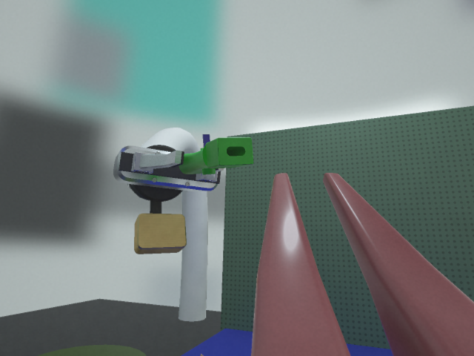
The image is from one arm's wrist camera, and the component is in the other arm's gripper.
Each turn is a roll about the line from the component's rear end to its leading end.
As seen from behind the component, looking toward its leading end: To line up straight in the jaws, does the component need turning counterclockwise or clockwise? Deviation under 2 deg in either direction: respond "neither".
counterclockwise

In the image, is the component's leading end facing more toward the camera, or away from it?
toward

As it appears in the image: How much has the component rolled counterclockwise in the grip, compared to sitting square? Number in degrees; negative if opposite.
11

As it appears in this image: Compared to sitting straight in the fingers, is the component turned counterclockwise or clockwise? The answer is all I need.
counterclockwise

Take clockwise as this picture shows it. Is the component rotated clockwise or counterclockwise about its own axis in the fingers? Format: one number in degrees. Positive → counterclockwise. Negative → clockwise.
11
